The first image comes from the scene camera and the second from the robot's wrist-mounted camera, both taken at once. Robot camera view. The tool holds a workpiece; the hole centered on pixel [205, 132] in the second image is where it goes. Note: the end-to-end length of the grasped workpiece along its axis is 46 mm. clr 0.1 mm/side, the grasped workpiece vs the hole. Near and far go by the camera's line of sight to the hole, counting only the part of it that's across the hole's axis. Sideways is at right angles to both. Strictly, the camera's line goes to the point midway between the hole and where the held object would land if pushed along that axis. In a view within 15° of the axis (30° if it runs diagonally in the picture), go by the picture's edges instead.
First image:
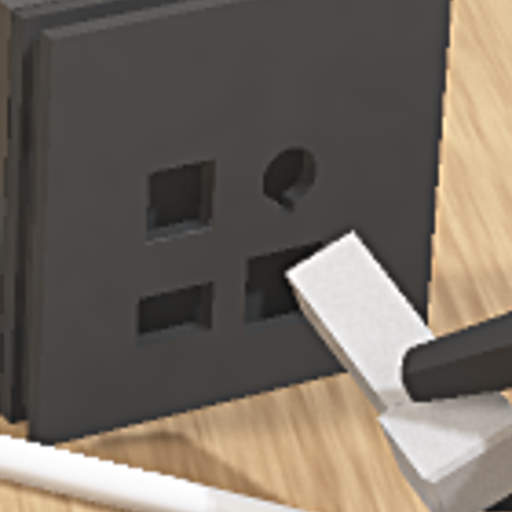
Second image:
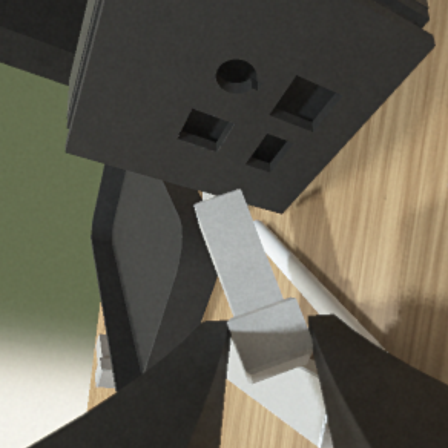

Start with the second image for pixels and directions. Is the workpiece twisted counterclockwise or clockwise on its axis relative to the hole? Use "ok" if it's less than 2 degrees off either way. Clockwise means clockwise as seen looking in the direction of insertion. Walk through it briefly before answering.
Across its tip, its midline runs from (198, 213) to (238, 200)
Matched to the hole, that would run from (200, 207) to (236, 205)
So it's rolled about 30° counterclockwise
Answer: counterclockwise

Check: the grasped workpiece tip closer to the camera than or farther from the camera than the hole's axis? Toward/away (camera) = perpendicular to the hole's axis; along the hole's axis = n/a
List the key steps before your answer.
The second image: tip at (218, 206), hole at (205, 132)
The first image: tip at (326, 269), hole at (180, 201)
Let g be the gap along the axis, d the offset away from the second image's camera, and s the offset to the right in the second image
s ≈ 3.0 mm
In the second image it looks 17.6 mm out along the axis: 0.73 g + 0.68 d - 0.01 s = 17.6
In the first image it looks 24.4 mm out along the axis: 0.67 g - 0.3 d + 0.68 s = 24.4
Solving: g = 30.4 mm, d = -6.7 mm
Answer: closer

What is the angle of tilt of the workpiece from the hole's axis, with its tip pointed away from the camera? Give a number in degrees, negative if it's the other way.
-8
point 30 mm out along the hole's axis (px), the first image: (283, 278)
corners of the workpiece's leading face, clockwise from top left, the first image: (289, 270), (348, 233), (362, 269), (303, 305)
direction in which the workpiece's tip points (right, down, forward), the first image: [-0.39, -0.62, 0.68]
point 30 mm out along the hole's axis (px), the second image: (207, 220)
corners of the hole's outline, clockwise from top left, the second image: (192, 109), (234, 124), (216, 152), (177, 139)
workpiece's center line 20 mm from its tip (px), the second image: (245, 276)
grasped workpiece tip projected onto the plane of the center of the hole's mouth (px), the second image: (215, 113)
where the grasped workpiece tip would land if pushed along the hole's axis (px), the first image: (220, 191)

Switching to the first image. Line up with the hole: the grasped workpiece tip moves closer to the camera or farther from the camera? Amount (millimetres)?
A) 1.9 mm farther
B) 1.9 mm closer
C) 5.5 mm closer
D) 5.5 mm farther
C

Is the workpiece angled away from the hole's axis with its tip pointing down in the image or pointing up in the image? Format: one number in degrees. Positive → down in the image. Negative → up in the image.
-14

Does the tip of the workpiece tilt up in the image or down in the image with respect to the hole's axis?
up
